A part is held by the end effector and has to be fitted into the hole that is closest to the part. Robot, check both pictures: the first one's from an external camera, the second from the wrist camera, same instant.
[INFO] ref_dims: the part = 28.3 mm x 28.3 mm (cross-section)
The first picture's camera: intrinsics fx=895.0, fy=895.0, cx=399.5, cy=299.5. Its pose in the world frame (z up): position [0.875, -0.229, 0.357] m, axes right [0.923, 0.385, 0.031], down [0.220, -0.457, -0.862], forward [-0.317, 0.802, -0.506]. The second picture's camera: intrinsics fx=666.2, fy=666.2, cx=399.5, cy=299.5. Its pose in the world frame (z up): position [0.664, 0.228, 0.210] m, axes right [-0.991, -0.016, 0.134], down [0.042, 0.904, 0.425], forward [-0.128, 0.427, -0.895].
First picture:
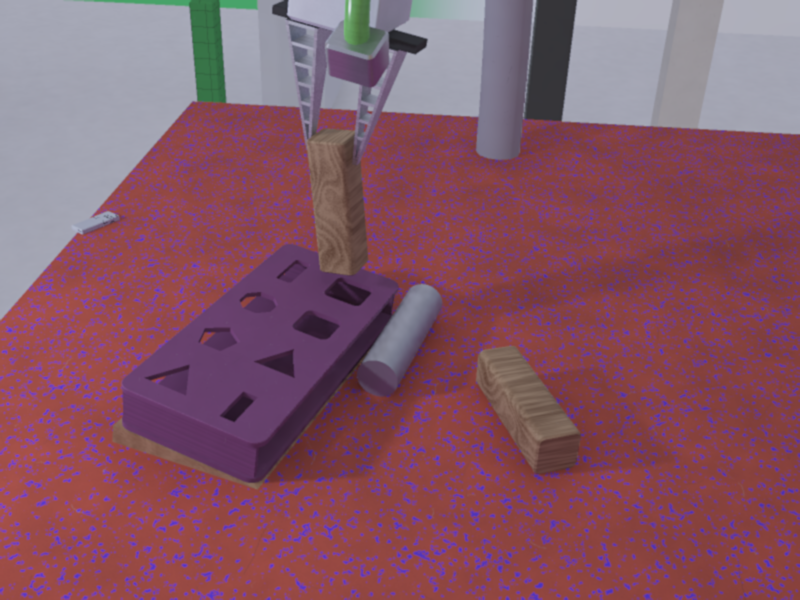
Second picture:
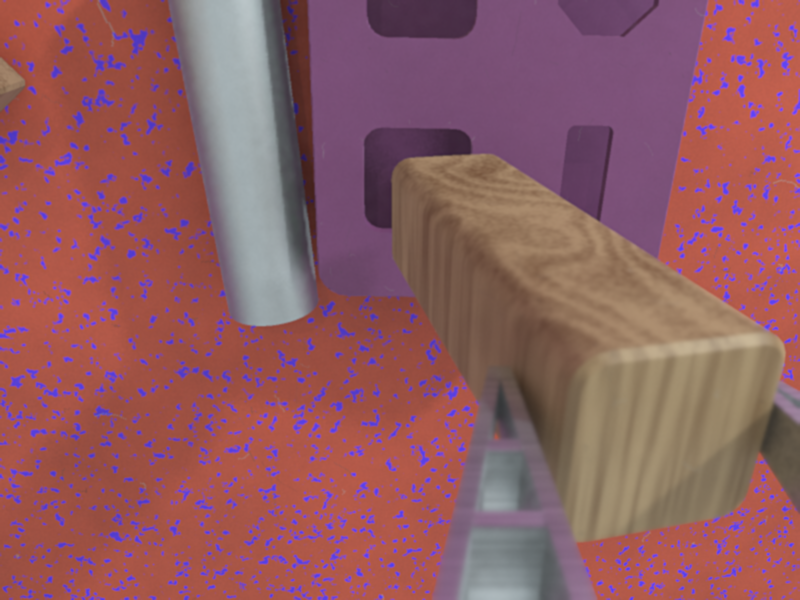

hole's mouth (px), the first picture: x=348, y=291
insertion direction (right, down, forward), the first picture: [-0.15, 0.82, 0.54]
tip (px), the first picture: x=344, y=265

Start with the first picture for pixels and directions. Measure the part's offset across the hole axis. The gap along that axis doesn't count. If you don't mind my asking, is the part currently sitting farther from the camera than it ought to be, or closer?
farther

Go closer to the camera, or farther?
Closer.
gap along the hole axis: 18.0 mm
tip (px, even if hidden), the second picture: x=446, y=211
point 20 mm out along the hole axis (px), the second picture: x=418, y=204
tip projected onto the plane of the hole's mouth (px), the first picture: x=341, y=286
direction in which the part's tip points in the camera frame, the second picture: [-0.22, -0.42, 0.88]
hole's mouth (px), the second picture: x=416, y=182

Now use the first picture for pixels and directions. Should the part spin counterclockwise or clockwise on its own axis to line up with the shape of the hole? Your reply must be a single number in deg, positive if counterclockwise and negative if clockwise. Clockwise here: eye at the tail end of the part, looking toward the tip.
-0.9
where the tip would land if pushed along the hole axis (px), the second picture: x=442, y=191
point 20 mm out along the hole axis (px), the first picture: x=352, y=268

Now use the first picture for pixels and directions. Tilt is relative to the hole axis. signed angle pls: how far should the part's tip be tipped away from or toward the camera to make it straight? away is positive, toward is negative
+4.4°

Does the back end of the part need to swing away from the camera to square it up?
No
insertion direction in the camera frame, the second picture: [0.00, -0.43, 0.90]

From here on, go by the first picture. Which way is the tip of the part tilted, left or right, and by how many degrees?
Right, 12.0 degrees

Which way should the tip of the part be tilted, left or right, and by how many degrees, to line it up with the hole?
Left, 12.0 degrees
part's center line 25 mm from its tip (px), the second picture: x=479, y=246
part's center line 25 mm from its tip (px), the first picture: x=341, y=233
